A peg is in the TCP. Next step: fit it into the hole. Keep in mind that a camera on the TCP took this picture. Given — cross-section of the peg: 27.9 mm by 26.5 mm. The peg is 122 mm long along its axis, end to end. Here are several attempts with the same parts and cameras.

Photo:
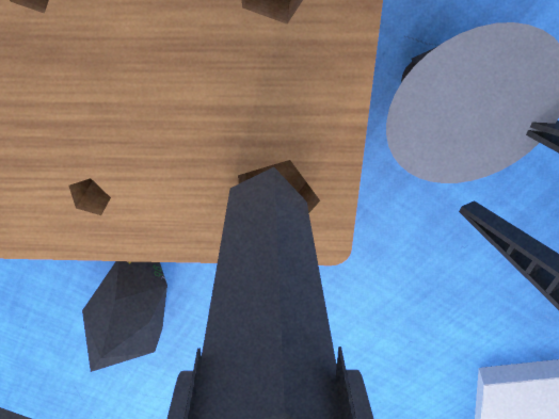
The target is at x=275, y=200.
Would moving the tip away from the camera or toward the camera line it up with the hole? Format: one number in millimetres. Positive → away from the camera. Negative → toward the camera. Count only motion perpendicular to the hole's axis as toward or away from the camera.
-1
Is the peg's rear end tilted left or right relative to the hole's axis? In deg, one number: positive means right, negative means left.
+2
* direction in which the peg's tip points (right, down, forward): [0.00, -0.57, 0.82]

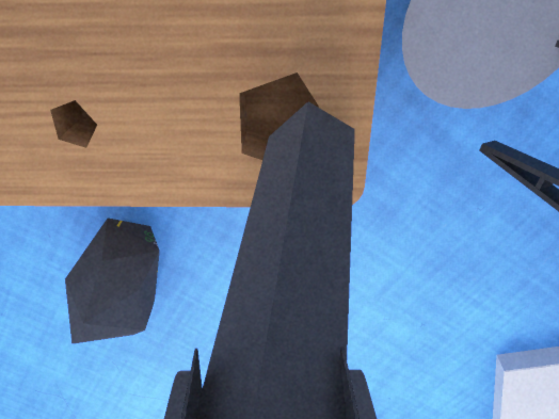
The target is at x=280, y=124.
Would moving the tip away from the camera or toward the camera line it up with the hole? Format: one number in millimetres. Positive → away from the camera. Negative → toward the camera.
-6
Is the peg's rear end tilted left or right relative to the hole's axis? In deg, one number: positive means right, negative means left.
-6
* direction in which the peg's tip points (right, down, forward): [0.14, -0.74, 0.66]

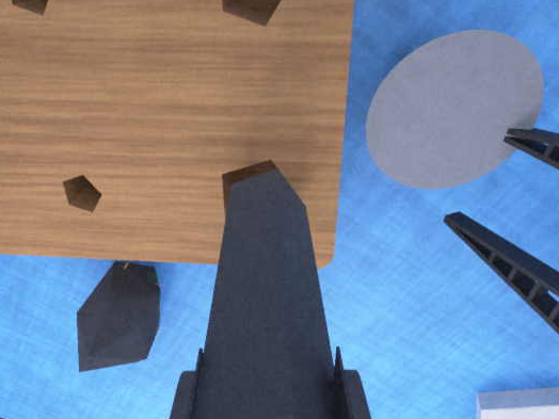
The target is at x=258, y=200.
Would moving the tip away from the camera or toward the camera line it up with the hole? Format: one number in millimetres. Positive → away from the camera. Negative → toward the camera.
+2
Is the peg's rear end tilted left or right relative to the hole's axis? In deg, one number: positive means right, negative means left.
+5
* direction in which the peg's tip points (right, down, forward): [0.00, -0.57, 0.82]

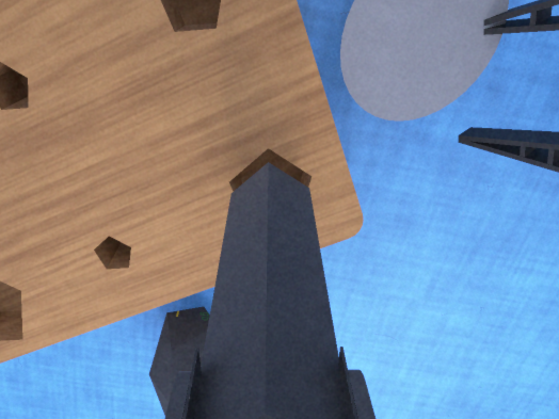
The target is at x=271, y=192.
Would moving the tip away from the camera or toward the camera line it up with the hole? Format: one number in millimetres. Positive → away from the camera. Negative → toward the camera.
0
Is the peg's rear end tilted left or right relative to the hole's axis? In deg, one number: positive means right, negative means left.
0
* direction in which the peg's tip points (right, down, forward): [0.01, -0.59, 0.81]

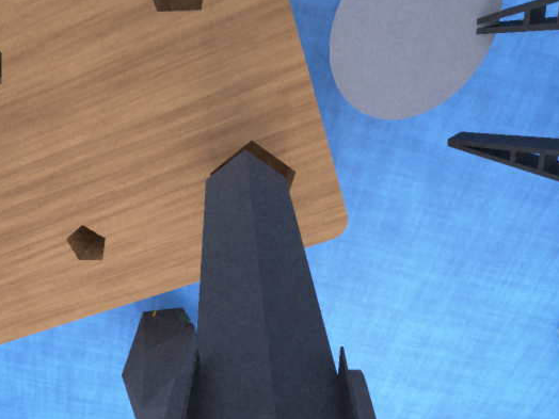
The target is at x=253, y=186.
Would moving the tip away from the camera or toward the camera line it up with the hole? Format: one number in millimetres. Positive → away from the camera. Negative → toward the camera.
0
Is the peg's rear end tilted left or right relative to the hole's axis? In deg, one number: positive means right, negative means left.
+5
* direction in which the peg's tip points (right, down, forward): [-0.07, -0.62, 0.78]

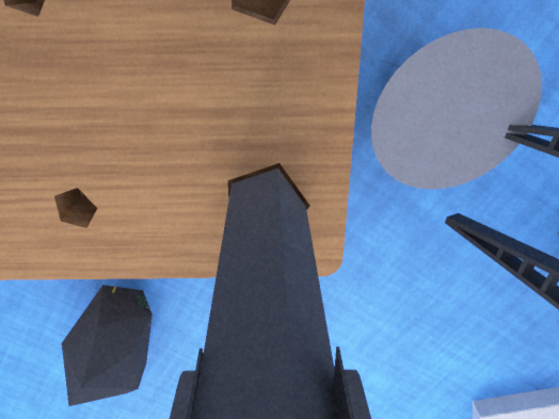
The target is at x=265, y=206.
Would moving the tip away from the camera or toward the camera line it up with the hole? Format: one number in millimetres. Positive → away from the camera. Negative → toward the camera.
0
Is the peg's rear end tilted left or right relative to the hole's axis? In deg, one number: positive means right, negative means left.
0
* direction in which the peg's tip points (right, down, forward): [0.00, -0.57, 0.82]

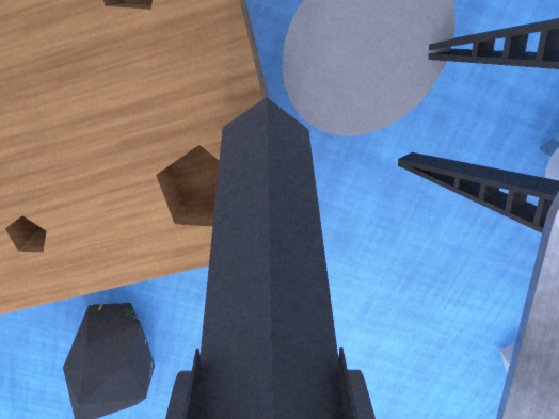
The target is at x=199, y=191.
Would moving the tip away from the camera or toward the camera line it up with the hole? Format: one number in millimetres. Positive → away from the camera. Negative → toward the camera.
+24
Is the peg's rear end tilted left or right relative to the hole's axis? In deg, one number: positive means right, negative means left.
+4
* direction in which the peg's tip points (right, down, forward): [-0.01, -0.75, 0.66]

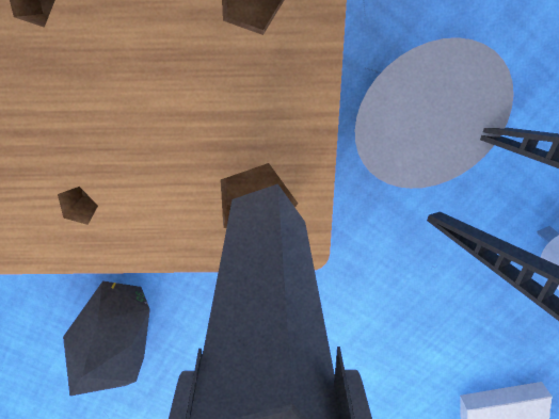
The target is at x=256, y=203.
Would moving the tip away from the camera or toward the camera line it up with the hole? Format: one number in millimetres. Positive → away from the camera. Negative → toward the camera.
-2
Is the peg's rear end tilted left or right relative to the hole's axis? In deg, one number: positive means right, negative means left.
0
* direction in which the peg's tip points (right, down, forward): [0.01, -0.53, 0.85]
